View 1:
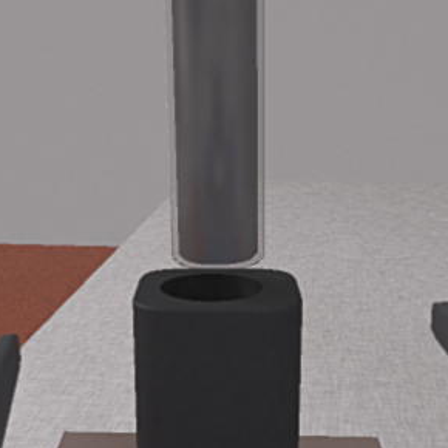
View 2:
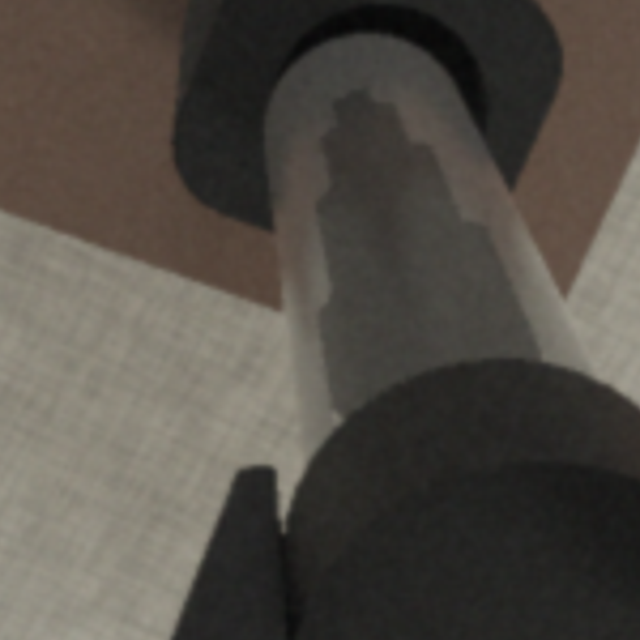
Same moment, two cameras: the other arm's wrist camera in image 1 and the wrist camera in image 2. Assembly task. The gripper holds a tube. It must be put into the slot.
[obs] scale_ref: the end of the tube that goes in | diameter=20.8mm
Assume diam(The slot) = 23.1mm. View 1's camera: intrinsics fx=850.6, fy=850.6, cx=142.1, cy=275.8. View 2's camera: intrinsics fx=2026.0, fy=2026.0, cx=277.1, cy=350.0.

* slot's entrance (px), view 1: [210, 286]
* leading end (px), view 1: [218, 259]
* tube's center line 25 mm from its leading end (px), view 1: [216, 147]
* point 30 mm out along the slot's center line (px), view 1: [210, 153]
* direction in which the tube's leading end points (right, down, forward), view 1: [0.04, 0.96, 0.27]
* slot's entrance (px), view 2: [379, 111]
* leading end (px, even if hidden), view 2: [364, 131]
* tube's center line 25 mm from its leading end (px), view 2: [385, 202]
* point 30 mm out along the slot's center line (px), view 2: [401, 194]
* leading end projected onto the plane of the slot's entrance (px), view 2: [360, 116]
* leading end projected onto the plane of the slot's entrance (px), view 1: [218, 285]
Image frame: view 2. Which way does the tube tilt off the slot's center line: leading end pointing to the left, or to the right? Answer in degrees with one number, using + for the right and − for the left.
-1
